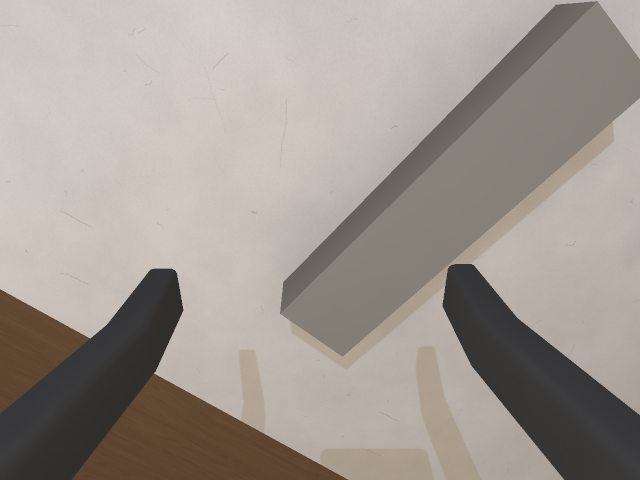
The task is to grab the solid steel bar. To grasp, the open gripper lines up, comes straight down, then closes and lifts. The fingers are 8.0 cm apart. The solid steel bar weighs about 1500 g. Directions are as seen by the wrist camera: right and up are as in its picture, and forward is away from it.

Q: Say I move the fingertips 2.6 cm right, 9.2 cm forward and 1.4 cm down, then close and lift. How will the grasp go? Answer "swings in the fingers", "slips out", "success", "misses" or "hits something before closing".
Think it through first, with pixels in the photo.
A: Open fingertips: [288, 296] and [443, 294]
Their height above the table: 0.8 cm
Way in: a finger hits the solid steel bar at [286, 309].
Answer: hits something before closing

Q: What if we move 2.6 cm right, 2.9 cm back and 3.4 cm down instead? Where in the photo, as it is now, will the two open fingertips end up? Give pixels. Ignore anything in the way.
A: [250, 452] and [588, 445]

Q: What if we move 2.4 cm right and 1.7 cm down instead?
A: [260, 347] and [524, 343]

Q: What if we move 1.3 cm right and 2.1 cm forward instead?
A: [235, 284] and [463, 281]

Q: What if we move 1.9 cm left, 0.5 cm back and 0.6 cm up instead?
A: [110, 271] and [385, 267]
